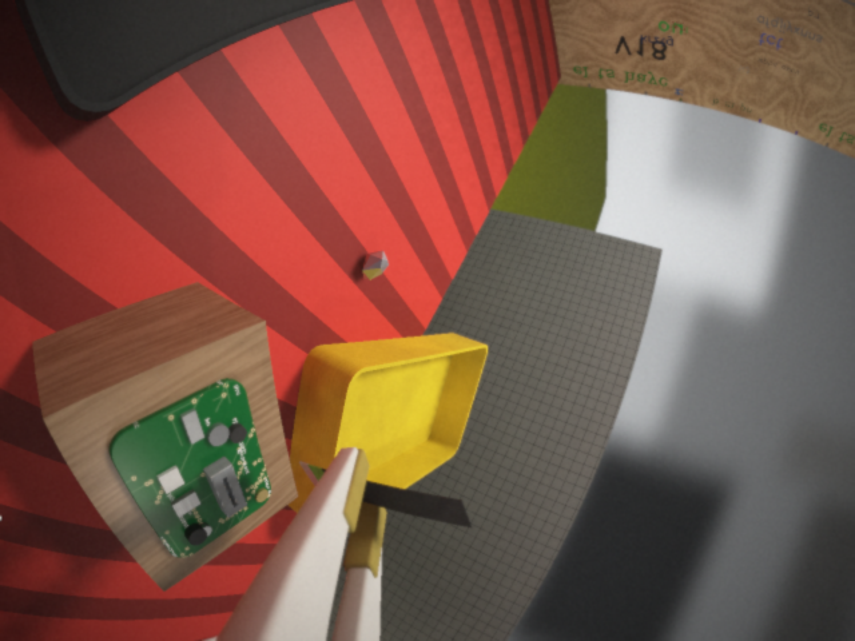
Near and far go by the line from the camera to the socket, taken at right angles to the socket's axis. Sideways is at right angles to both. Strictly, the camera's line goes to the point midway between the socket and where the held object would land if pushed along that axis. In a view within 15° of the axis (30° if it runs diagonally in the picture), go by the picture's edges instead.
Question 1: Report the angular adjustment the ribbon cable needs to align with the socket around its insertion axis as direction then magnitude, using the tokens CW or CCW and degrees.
CW 10
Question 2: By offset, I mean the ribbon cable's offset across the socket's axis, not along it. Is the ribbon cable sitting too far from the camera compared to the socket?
Yes
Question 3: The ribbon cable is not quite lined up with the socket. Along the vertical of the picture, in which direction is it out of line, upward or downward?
Upward
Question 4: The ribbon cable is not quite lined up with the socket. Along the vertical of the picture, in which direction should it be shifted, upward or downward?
Downward
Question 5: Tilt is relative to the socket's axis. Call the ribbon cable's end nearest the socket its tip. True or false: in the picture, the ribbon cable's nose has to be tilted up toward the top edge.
True
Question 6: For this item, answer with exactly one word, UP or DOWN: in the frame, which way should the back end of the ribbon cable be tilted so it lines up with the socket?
DOWN
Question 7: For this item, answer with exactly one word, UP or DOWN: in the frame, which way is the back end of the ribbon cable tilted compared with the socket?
UP
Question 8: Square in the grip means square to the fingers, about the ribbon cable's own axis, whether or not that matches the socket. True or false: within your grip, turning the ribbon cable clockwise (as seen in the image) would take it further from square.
False
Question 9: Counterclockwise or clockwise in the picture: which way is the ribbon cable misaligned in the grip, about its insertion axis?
counterclockwise
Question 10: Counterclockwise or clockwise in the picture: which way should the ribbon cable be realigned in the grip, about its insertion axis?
clockwise
